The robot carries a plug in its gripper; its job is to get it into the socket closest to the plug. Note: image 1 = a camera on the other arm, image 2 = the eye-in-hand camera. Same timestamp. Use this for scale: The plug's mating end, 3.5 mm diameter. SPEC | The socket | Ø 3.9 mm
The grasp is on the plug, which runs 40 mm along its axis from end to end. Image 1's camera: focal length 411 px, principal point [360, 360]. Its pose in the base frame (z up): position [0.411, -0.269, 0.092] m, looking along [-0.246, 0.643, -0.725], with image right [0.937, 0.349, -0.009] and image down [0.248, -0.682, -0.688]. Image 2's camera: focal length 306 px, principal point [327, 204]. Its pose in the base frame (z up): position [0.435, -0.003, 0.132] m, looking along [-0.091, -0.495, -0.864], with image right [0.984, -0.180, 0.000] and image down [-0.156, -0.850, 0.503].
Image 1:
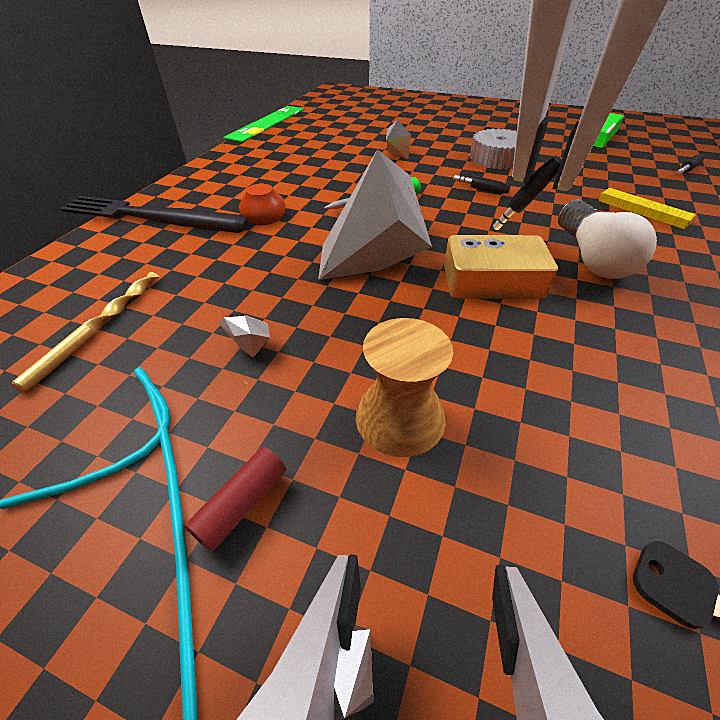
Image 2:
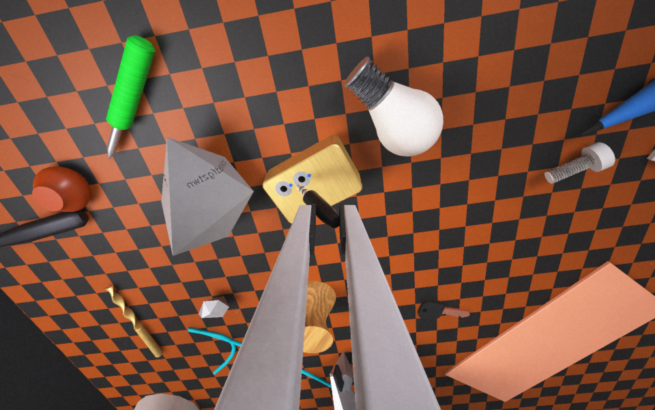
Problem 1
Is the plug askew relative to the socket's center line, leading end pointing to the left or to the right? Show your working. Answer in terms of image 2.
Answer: Leading end at [299, 186]
30 mm back along its center line: [325, 212]
If it were straight, that would be at [293, 217]
The difference has a component of 30.4 px to the right
At about 2.26 px/mm, that's 30.4 / 2.26 = 13.5 mm
Its back end leans asin(13.5 / 30) = 27° that way, so its leading end points to the left
Final answer: left
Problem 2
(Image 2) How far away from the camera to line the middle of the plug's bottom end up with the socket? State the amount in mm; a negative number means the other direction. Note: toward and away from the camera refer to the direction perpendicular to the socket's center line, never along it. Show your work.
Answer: Image 2: leading end at [299, 186], socket at [301, 179]
Image 1: leading end at [495, 227], socket at [493, 243]
Let g be the gap along the axis, d the offset away from image 2's camera, and s the offset to the right in image 2
s ≈ -0.7 mm
In image 2 it looks 3.8 mm out along the axis: 0.44 g + 0.9 d = 3.8
In image 1 it looks 7.3 mm out along the axis: 0.87 g - 0.45 d - 0.19 s = 7.3
Solving: g = 8.3 mm, d = 0.2 mm
Final answer: -0.2
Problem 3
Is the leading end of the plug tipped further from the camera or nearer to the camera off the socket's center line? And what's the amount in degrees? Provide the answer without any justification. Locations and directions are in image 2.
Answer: 7° further
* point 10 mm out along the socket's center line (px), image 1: [497, 225]
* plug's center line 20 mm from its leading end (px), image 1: [524, 196]
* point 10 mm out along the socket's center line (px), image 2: [300, 187]
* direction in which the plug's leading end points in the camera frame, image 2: [-0.46, -0.43, 0.77]
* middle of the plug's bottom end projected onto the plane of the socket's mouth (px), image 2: [300, 179]
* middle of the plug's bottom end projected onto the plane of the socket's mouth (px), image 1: [491, 243]
